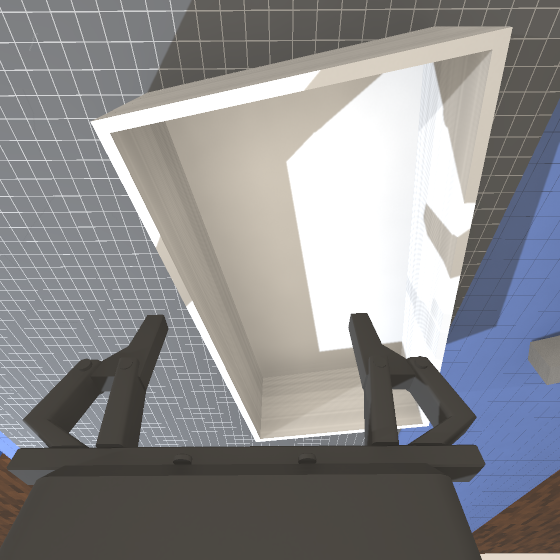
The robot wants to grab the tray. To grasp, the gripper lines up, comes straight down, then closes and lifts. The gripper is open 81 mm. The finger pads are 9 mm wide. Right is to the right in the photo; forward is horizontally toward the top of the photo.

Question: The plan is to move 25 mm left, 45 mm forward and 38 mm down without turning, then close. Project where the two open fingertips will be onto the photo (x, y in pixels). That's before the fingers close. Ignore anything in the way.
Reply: (111, 190) and (292, 189)

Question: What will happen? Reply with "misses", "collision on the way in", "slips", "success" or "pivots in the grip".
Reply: success

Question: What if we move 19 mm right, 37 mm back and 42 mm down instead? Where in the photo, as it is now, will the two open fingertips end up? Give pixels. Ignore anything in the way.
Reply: (229, 314) and (359, 313)

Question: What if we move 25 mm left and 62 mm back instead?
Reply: (147, 399) and (290, 398)
